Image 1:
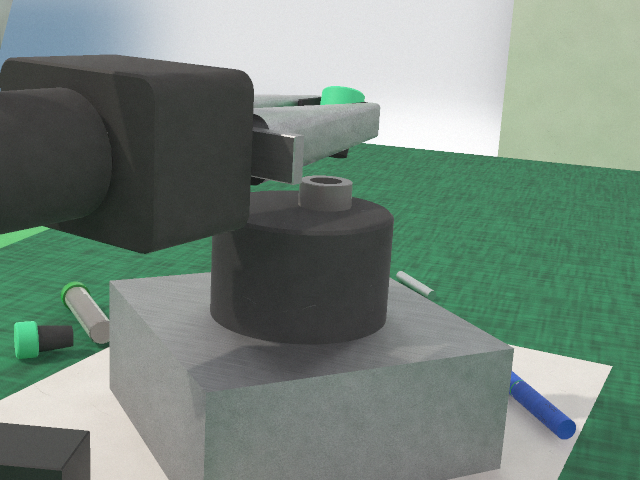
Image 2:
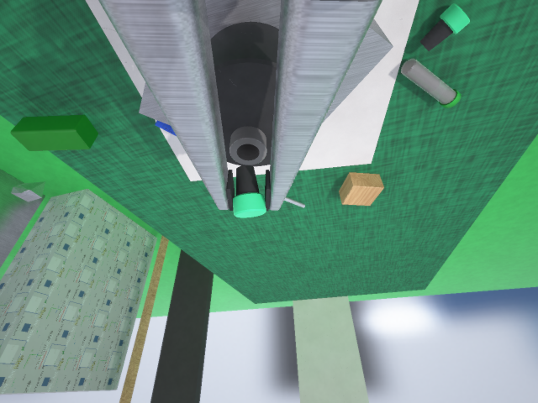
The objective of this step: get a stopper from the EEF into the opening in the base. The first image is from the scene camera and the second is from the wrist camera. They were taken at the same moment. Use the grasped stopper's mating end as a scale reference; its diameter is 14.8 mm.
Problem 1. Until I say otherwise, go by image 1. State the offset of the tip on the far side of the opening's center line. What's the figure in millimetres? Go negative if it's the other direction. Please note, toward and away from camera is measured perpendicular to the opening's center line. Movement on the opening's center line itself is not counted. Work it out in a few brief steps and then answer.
Image 1: tip at (334,155), opening at (326,180)
Image 2: tip at (245,168), opening at (248,152)
Let g be the gap along the axis, d the offset away from image 1's camera, and s the offset to the right in image 1
s ≈ 3.2 mm
In image 1 it looks 12.3 mm out along the axis: 0.98 g + 0.2 d = 12.3
In image 2 it looks -1.6 mm across the axis (right is positive): 0.6 d - 0.8 s = -1.6
Solving: g = 12.2 mm, d = 1.6 mm
=> 1.6
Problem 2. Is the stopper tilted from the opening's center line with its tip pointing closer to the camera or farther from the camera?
closer
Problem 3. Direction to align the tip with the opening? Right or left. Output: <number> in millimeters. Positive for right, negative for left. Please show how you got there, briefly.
Tip at (334,155), opening at (326,180)
Gap along the axis ≈ 12.2 mm
Pushed straight in, it lands at (332,180)
Its miss has a component of 6.6 px right
Scale that way ≈ 2.08 px/mm
Offset = 6.6 / 2.08 = 3.2 mm
=> -3.2
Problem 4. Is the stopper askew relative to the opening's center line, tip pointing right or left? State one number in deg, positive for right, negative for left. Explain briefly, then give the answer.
Tip at (334,155)
30 mm back along its center line: (343,94)
If it were straight, that would be at (338,92)
The difference has a component of 5.6 px right
At about 2.1 px/mm, that's 5.6 / 2.1 = 2.7 mm
Its back end leans asin(2.7 / 30) = 5° that way, so its tip points left
=> -5
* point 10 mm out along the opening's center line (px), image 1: (327,160)
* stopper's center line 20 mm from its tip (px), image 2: (248,197)
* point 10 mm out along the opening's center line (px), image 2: (247,163)
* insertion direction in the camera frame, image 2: [-0.01, -0.80, 0.60]
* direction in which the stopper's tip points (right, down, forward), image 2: [-0.12, -0.95, 0.27]
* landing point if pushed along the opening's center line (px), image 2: (245,155)
